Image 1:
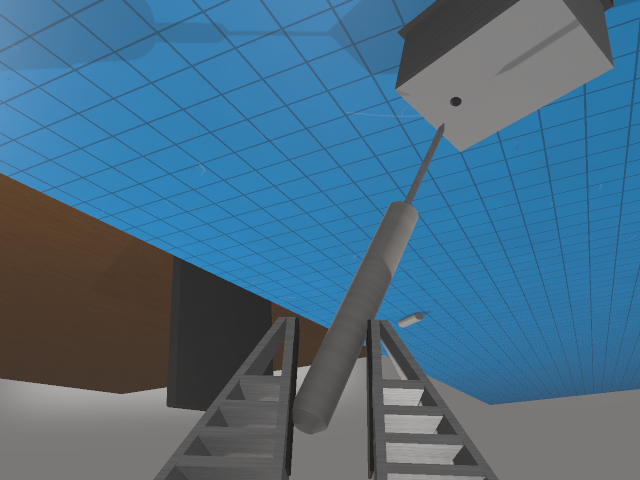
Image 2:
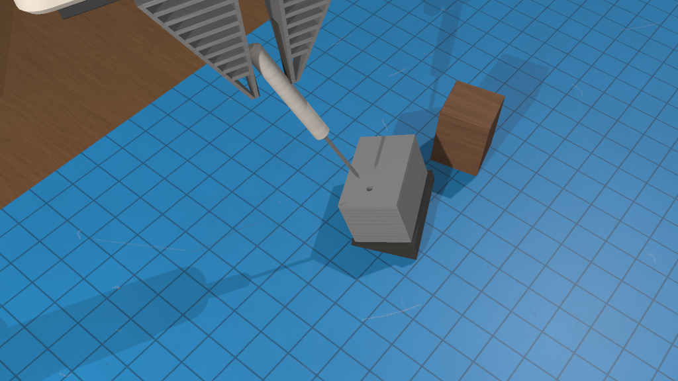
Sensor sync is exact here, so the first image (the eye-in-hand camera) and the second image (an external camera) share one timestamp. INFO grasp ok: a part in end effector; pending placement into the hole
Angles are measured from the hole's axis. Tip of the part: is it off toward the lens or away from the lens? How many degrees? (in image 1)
Away from the lens, 3°
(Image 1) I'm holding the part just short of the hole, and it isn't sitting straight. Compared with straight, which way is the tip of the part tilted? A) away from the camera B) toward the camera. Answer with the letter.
A
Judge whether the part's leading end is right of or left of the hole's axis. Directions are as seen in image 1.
Left
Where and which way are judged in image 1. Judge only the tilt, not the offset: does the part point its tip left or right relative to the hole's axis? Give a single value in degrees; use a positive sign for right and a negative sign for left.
12
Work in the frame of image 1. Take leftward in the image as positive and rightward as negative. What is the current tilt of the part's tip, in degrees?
-12°
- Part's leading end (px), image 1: (444, 123)
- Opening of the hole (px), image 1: (455, 101)
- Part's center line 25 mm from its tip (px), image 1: (417, 181)
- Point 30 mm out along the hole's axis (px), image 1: (448, 175)
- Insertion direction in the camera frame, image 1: [0.21, -0.79, 0.58]
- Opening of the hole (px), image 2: (369, 188)
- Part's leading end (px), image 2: (359, 178)
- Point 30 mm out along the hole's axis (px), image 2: (351, 147)
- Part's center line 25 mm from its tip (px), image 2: (334, 148)
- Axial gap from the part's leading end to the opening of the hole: 10.0 mm
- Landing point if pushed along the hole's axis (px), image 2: (365, 191)
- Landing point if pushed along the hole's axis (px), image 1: (446, 100)
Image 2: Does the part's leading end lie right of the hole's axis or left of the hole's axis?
Left
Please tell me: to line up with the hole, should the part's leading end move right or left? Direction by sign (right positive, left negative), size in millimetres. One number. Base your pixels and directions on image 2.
2.6
